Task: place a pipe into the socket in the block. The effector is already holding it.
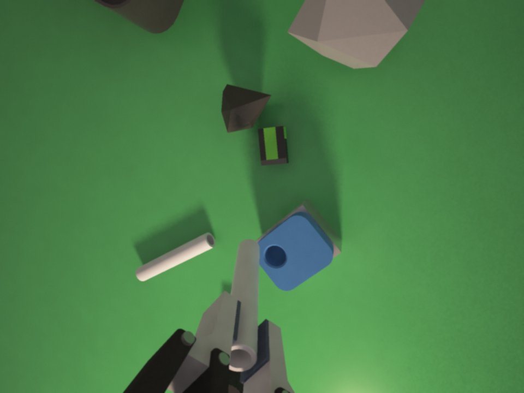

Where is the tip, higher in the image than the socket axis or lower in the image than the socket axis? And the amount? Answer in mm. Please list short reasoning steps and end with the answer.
Tip at [248, 248], socket at [275, 256]
Gap along the axis ≈ 20.7 mm
Pushed straight in, it lands at [257, 240]
Its miss has a component of 14.3 px toward the top of the picture
Scale that way ≈ 1.24 px/mm
Offset = 14.3 / 1.24 = 11.5 mm
So: 11.5 mm higher
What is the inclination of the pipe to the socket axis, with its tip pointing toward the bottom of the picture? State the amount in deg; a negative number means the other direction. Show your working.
Tip at [248, 248]
50 mm back along its center line: [244, 294]
If it were straight, that would be at [220, 276]
The difference has a component of 16.5 px toward the bottom of the picture
At about 1.7 px/mm, that's 16.5 / 1.7 = 9.7 mm
Its back end leans asin(9.7 / 50) = 11° that way, so its tip points toward the top of the picture
So: -11
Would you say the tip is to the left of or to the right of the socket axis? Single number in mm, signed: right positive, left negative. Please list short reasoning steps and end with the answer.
Tip at [248, 248], socket at [275, 256]
Gap along the axis ≈ 20.7 mm
Pushed straight in, it lands at [257, 240]
Its miss has a component of 18.0 px left
Scale that way ≈ 1.25 px/mm
Offset = 18.0 / 1.25 = 14.4 mm
So: -14.4
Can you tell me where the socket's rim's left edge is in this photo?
[264, 255]
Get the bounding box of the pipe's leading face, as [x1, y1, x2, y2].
[238, 239, 259, 258]
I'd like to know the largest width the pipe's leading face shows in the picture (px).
22
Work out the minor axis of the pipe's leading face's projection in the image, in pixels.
19
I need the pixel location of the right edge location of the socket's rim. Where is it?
[285, 257]
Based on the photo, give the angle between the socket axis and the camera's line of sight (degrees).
24
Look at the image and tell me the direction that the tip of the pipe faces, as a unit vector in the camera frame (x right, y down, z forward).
[0.00, -0.34, 0.94]
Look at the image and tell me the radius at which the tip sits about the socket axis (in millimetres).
18.5
